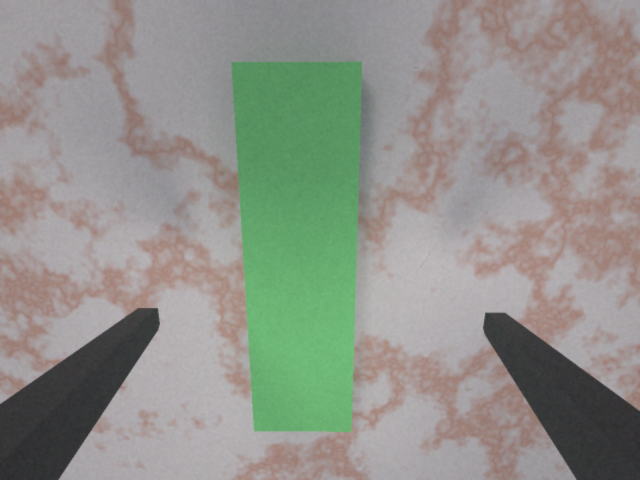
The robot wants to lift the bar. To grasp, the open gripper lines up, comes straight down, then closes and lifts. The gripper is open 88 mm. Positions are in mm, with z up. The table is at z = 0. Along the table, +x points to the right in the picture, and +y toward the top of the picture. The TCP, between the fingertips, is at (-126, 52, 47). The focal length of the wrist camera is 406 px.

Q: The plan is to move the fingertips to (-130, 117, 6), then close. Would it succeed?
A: Yes

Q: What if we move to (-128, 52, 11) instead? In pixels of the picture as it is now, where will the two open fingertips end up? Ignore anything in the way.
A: (192, 267) and (440, 270)

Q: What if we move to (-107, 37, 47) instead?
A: (233, 364) and (546, 368)
